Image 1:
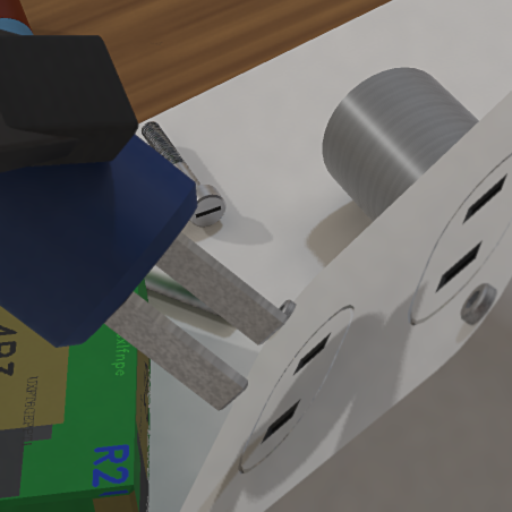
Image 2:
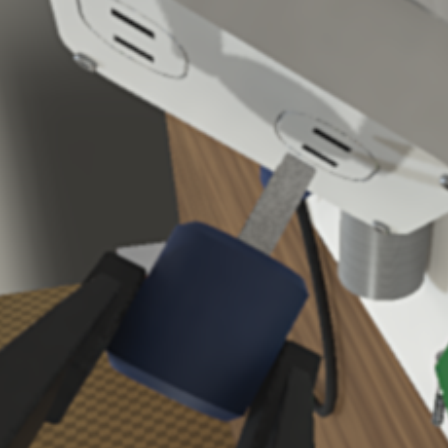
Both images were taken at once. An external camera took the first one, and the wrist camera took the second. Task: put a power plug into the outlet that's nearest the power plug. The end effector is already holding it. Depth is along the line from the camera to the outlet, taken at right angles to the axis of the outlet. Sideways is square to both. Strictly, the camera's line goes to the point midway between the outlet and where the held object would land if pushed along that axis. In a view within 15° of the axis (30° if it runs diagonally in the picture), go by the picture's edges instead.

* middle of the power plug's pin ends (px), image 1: [255, 364]
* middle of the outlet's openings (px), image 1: [296, 387]
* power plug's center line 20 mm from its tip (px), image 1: [131, 267]
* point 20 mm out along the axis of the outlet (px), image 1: [172, 301]
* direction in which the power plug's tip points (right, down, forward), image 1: [0.74, 0.63, 0.21]
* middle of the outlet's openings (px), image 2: [325, 148]
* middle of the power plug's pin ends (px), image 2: [297, 166]
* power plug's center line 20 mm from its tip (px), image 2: [246, 257]
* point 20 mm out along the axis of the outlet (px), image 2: [279, 235]
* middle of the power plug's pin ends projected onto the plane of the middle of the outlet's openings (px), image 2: [314, 135]
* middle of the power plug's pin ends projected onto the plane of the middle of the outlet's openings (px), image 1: [300, 395]

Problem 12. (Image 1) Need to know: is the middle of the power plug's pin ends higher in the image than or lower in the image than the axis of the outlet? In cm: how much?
lower, 0.1 cm

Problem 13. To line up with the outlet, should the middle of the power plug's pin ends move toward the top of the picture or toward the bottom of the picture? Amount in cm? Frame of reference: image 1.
up, 0.1 cm

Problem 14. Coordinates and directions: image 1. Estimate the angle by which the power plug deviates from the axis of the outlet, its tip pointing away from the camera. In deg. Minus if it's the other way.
-2

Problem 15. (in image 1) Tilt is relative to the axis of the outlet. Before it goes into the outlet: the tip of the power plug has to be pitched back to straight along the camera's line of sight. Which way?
Away from the lens

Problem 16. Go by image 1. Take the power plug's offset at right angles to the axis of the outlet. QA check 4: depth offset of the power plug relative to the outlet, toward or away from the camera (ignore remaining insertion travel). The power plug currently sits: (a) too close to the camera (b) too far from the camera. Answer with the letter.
a

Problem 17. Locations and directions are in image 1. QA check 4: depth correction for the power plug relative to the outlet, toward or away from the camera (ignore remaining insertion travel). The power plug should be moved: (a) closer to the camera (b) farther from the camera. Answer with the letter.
b

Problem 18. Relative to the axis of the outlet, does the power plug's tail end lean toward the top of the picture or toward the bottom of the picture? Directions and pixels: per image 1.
up

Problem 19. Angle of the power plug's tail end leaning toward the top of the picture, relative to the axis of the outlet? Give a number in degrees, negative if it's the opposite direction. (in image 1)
3
